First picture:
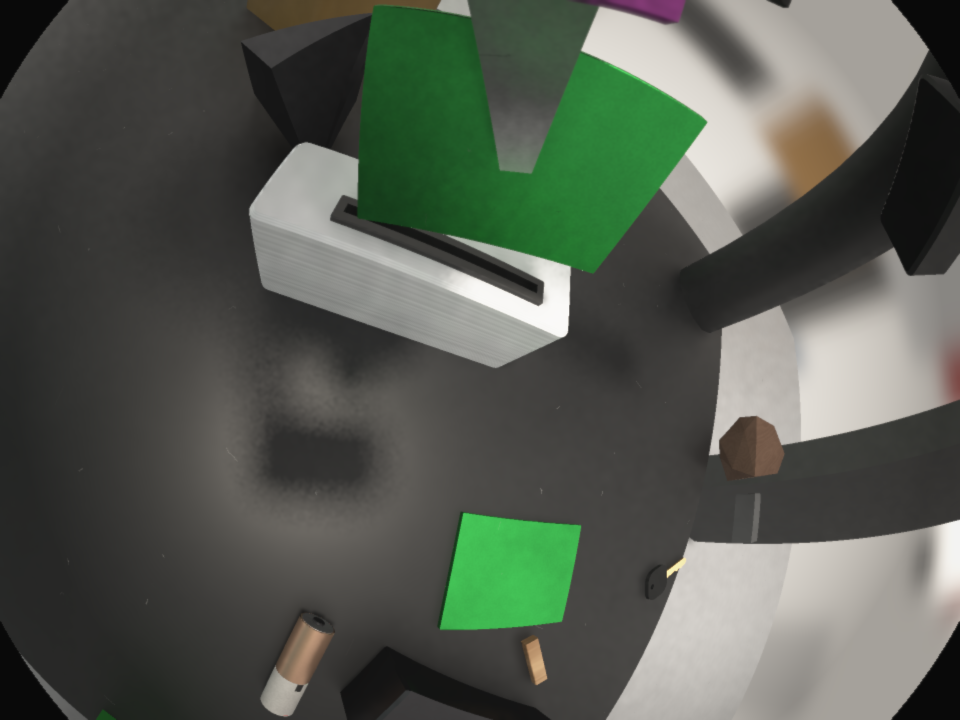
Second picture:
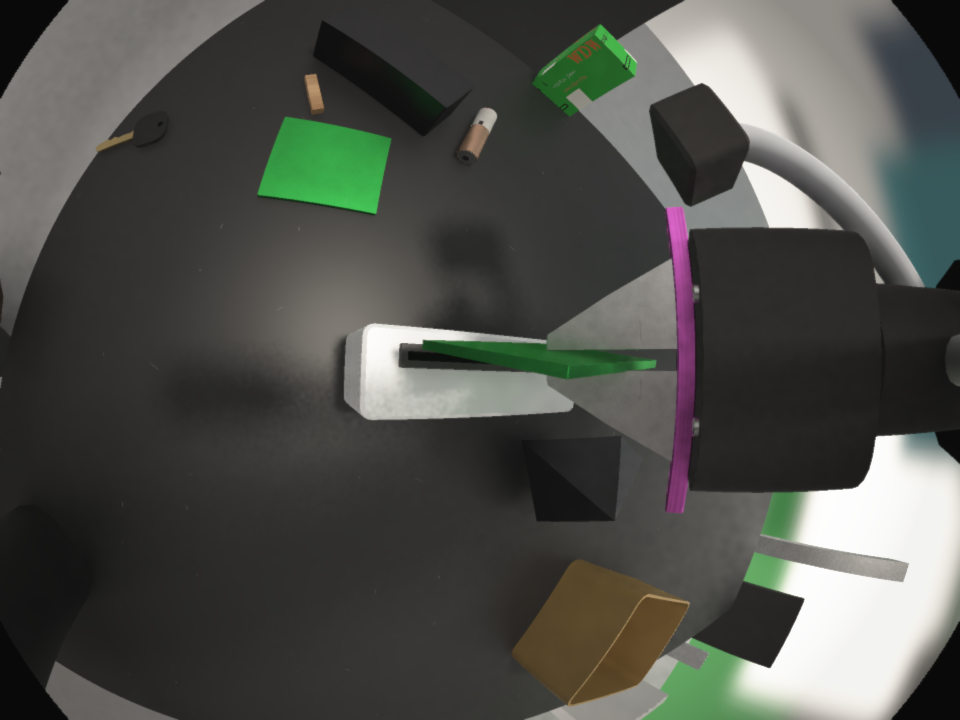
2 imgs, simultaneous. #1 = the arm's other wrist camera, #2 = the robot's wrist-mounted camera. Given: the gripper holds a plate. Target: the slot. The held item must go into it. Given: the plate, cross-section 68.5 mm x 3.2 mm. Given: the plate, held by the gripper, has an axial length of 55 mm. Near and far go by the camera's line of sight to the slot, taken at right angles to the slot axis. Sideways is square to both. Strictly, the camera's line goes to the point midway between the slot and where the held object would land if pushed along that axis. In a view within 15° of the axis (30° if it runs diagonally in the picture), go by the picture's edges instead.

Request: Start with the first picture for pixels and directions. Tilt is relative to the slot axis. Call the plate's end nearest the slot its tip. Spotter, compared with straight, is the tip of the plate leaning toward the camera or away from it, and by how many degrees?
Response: Toward the camera, 3°
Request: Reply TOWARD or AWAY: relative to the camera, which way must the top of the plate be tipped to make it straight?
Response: TOWARD
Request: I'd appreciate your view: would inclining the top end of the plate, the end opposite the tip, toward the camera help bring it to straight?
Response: Yes
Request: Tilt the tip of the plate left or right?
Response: Left
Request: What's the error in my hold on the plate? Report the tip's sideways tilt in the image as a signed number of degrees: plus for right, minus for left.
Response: 16°
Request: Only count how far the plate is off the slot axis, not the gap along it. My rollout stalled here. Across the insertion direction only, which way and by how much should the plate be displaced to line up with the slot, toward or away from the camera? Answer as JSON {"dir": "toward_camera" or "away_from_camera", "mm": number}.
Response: {"dir": "away_from_camera", "mm": 4}
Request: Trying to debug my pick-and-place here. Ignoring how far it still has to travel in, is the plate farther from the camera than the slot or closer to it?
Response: Closer
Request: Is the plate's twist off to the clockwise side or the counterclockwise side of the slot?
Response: counterclockwise
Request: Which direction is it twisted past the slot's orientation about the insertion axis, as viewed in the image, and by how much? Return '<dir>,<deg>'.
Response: counterclockwise,3
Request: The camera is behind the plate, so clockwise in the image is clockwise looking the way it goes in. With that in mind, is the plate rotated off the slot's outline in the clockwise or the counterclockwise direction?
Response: It's rotated off in the counterclockwise direction.
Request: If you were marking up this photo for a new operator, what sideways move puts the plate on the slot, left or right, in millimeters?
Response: Left, 6 mm
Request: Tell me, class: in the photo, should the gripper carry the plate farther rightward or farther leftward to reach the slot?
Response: It should carry it farther leftward.
